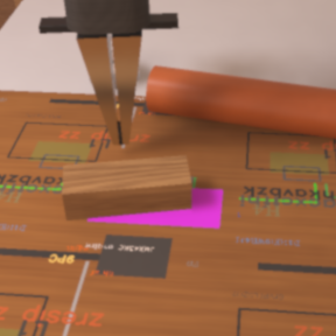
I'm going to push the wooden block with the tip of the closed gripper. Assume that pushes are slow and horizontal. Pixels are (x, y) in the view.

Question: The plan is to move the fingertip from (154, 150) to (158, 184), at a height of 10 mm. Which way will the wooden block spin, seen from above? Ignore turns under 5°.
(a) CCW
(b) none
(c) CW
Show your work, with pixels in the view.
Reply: In the view, it goes mostly down.
The center of mass is at (127, 187).
The push's line passes right of the center of mass.
Pushing down, right of the center of mass, turns it clockwise.
Answer: c
